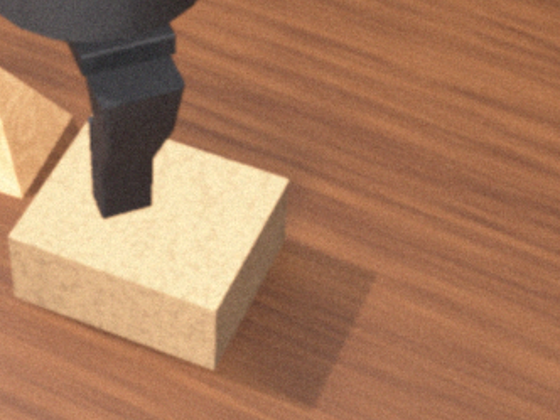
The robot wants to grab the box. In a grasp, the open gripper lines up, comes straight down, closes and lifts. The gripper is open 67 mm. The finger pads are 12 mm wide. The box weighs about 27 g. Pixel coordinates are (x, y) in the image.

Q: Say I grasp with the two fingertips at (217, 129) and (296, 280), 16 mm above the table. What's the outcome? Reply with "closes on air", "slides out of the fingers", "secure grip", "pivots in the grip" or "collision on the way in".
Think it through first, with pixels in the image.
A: Way in: clear.
The fingers overlap it by 13 mm from their tips.
They meet a corner or a slope.
That's too steep for friction to hold.
Answer: slides out of the fingers
